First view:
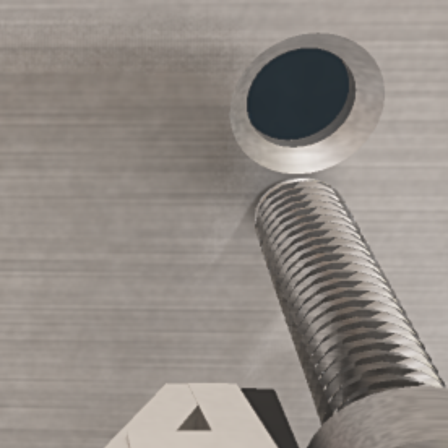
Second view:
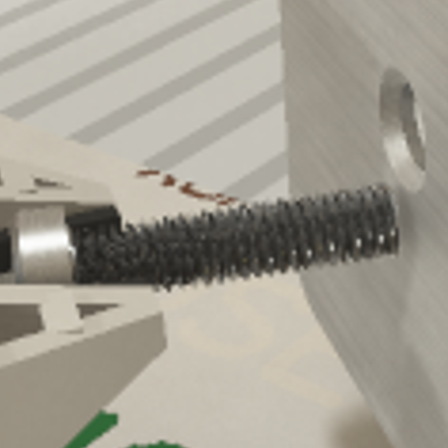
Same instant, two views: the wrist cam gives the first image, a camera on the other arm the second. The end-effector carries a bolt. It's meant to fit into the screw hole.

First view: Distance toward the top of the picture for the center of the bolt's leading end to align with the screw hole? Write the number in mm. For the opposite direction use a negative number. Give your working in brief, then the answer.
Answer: Tip at (298, 215), screw hole at (306, 105)
Gap along the axis ≈ 1.3 mm
Pushed straight in, it lands at (294, 208)
Its miss has a component of 104.6 px toward the bottom of the picture
Scale that way ≈ 10.54 px/mm
Offset = 104.6 / 10.54 = 9.9 mm
So: +9.9

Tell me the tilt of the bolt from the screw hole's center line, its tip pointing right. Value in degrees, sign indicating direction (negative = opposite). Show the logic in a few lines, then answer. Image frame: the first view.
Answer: Tip at (298, 215)
30 mm back along its center line: (397, 441)
If it were straight, that would be at (445, 444)
The difference has a component of 46.7 px left
At about 16.8 px/mm, that's 46.7 / 16.8 = 2.8 mm
Its tail end leans asin(2.8 / 30) = 5° that way, so its tip points right
So: +5
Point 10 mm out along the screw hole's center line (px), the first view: (346, 152)
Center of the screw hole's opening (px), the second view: (401, 129)
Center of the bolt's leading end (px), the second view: (392, 219)
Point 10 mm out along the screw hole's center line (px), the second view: (307, 147)
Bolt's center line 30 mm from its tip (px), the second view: (98, 264)
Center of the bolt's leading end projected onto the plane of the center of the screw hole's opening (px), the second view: (404, 216)

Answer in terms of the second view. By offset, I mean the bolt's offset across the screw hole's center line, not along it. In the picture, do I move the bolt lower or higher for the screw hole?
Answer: Move it higher in the picture.

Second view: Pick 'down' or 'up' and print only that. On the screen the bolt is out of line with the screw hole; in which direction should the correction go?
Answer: up
